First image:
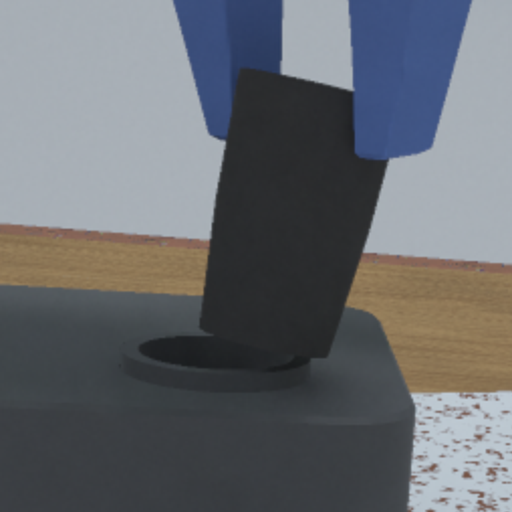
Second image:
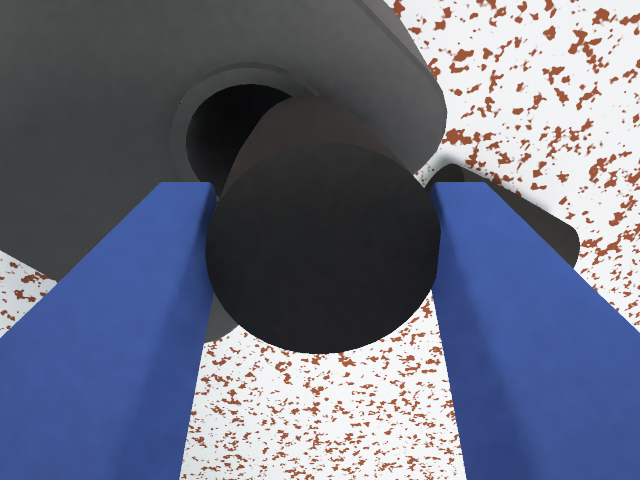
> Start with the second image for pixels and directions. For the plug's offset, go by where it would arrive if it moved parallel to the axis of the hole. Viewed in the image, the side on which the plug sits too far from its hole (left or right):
Right

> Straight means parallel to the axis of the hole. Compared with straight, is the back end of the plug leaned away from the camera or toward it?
Toward the camera

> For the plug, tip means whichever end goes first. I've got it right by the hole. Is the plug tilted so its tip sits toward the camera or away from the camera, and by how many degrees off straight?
Tip away from the camera, 10.6°

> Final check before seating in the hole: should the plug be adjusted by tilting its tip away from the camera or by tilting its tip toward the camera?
It should be adjusted by tilting its tip 10.6° toward the camera.

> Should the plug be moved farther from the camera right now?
Yes
